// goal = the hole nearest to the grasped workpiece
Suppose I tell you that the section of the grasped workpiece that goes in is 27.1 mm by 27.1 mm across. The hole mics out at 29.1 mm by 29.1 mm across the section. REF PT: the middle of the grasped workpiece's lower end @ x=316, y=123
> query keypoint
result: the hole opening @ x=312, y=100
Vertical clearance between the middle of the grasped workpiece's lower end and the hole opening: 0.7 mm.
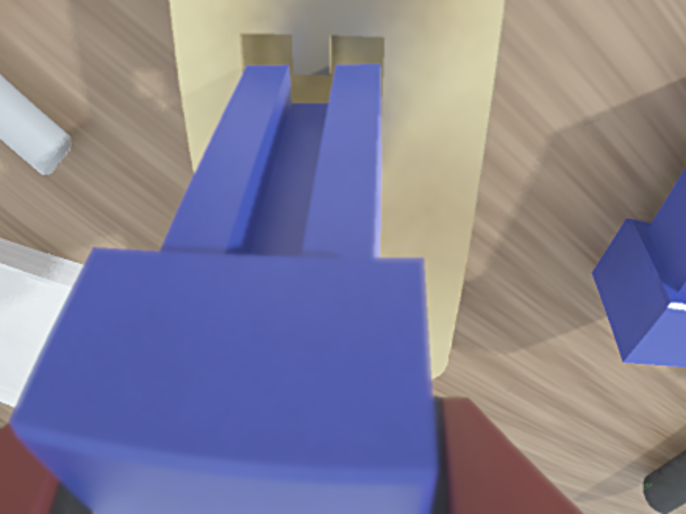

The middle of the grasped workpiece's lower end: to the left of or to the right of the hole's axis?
Right

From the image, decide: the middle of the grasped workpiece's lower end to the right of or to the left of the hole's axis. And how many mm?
Right, 2.1 mm

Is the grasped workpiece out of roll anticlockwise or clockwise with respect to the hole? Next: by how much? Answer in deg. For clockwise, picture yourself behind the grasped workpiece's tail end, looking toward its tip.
Anticlockwise, 2°

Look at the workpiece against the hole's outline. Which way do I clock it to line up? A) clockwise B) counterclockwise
A

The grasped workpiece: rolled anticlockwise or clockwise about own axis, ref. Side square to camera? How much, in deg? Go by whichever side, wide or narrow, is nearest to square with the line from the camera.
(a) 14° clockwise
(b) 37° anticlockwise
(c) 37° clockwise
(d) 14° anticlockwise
d

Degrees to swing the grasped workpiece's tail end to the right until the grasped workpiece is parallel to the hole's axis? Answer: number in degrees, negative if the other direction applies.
-1

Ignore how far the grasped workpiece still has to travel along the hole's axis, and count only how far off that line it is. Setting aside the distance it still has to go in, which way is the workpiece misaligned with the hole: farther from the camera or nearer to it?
Farther

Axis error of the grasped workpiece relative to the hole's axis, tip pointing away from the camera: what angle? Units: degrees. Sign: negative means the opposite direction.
-1

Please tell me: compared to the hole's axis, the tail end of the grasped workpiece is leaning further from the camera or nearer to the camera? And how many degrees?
Further, 1°

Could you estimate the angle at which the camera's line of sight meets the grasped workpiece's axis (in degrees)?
32°

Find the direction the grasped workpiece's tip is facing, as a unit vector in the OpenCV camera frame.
[0.00, -0.54, 0.84]

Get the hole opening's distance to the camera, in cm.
11.8 cm

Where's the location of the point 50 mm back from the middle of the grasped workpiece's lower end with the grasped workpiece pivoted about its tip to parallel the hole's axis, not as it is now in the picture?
x=275, y=299

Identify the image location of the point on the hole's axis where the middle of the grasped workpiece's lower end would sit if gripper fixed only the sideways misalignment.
x=311, y=101
